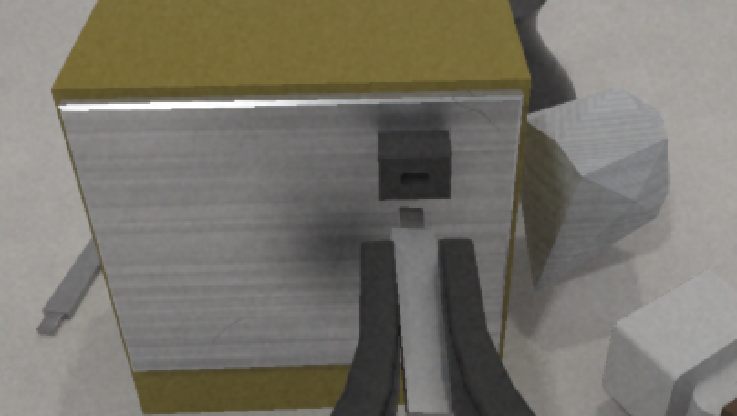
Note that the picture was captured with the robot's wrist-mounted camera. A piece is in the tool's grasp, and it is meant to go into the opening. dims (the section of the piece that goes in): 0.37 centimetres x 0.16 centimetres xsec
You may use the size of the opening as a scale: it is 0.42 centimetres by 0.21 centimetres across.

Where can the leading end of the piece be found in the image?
[410, 211]

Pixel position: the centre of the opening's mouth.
[415, 178]

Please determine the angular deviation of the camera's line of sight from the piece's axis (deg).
42 degrees

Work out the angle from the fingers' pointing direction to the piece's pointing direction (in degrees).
3 degrees

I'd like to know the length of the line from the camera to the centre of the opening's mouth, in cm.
12.6 cm

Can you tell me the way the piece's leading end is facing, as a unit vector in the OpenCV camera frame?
[-0.07, -0.59, 0.81]

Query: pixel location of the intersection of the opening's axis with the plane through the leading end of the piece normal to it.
[415, 187]

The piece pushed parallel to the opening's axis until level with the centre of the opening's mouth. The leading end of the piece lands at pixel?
[409, 202]

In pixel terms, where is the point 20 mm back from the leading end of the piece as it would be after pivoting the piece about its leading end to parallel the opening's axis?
[417, 315]

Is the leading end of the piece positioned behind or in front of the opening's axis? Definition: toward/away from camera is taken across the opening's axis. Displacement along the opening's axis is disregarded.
Behind

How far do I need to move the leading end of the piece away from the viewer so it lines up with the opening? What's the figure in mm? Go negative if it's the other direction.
-4.4

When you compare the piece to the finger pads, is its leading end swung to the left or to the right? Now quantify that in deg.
Left, 1 degree

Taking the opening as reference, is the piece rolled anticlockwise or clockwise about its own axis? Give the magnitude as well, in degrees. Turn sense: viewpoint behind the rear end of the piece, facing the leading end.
Clockwise, 7 degrees
